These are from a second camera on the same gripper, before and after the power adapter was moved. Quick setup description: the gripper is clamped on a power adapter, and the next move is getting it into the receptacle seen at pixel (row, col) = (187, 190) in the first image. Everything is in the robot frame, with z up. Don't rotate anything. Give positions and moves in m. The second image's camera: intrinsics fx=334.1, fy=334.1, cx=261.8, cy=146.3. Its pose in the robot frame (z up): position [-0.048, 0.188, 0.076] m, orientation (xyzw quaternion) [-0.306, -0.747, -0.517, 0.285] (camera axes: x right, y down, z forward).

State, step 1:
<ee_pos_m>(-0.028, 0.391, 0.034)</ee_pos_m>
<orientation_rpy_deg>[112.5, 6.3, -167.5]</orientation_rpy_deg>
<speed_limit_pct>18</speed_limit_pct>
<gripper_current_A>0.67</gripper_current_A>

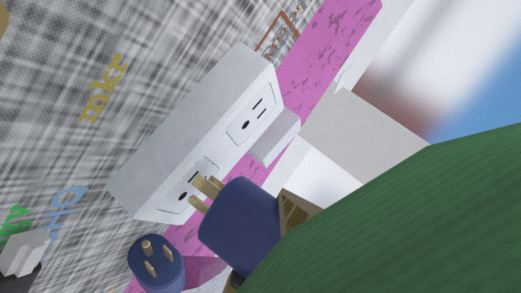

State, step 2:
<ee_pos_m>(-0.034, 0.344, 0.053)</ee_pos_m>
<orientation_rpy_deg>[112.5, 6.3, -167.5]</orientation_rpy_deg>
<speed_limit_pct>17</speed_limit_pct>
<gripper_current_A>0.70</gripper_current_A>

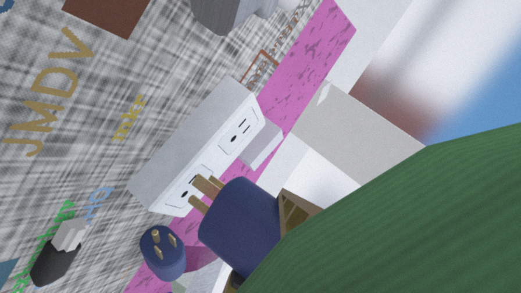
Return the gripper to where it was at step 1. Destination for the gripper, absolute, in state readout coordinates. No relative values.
(-0.028, 0.391, 0.034)
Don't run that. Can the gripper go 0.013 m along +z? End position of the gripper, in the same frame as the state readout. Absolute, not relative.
(-0.034, 0.344, 0.066)
